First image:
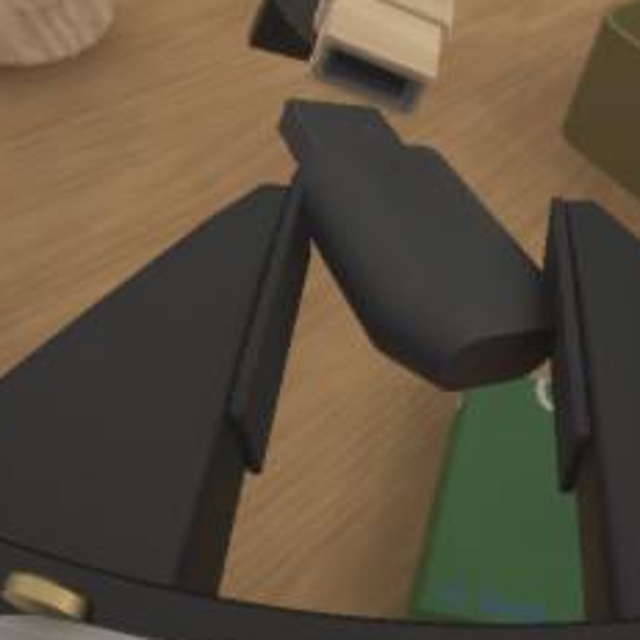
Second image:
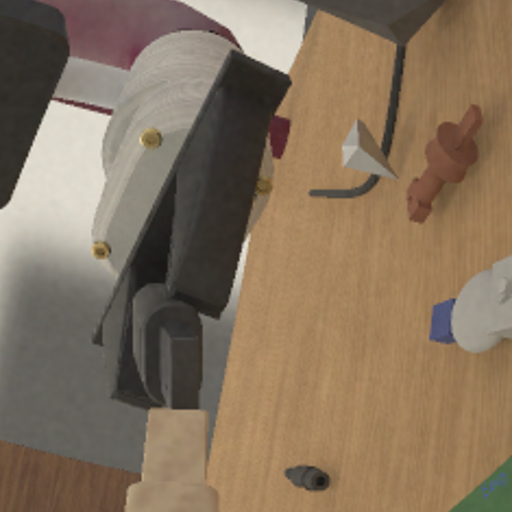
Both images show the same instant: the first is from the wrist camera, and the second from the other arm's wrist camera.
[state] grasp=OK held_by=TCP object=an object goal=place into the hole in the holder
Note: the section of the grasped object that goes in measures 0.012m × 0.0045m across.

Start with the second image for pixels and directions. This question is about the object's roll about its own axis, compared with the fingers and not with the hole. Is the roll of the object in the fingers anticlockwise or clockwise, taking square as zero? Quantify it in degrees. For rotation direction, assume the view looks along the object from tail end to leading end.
22° clockwise
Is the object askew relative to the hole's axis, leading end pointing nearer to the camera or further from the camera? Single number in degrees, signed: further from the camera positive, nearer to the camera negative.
-29
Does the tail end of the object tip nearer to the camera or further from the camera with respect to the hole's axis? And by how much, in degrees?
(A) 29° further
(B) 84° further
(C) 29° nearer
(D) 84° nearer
A
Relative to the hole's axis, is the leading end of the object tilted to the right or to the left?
Right
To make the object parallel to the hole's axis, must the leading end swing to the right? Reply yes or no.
No
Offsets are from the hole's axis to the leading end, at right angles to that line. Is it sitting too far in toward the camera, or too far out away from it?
Too far in toward the camera
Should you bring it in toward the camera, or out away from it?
Out away from it
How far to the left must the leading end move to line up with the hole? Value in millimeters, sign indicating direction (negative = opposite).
0.3
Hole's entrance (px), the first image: (369, 79)
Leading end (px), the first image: (327, 117)
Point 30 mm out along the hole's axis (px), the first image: (333, 245)
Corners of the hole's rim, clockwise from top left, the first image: (331, 46), (422, 83), (406, 111), (317, 74)
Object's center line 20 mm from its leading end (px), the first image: (401, 225)
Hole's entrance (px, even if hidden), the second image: (178, 444)
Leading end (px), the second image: (185, 376)
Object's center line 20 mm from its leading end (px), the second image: (166, 344)
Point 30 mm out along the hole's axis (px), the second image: (187, 312)
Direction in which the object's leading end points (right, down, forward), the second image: [0.19, 0.08, -0.98]
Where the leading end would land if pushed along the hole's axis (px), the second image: (181, 427)
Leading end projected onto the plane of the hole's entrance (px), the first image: (340, 70)
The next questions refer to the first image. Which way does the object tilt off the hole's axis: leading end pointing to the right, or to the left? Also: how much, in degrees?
30° left
